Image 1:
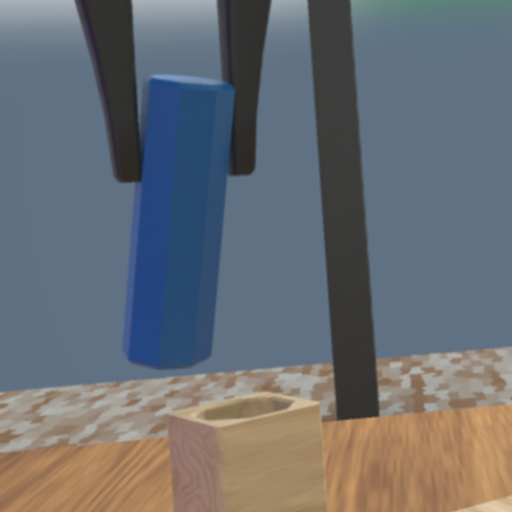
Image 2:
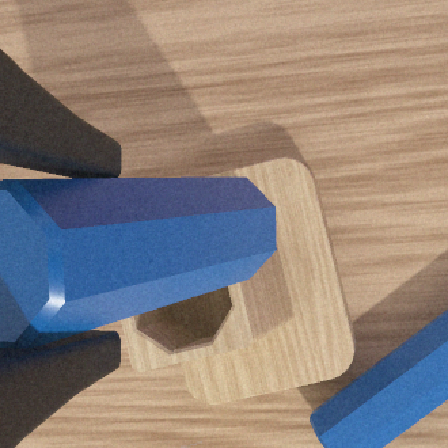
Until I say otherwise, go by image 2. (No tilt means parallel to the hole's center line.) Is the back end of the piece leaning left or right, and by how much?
Left, 12°
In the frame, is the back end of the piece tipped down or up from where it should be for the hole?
down
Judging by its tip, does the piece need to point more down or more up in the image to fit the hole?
down
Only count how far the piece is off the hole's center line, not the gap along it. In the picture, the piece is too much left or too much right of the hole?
Too much right
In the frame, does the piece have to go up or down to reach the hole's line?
It has to go down in the frame.
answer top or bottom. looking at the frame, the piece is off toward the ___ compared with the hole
top
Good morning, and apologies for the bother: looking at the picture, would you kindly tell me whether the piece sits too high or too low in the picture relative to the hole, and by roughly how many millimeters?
Too high, by 14.4 mm
